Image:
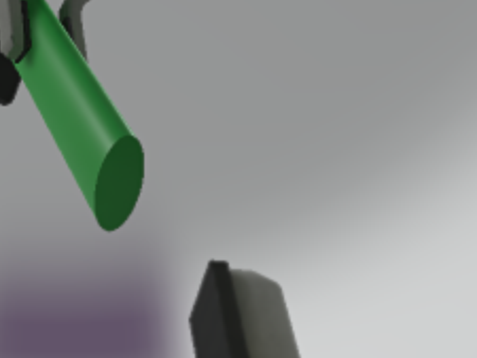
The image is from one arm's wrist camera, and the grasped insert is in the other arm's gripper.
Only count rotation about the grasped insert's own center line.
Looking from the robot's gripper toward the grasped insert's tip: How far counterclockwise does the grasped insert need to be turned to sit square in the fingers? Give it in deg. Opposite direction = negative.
20
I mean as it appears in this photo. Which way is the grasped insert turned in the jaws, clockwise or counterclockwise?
Counterclockwise
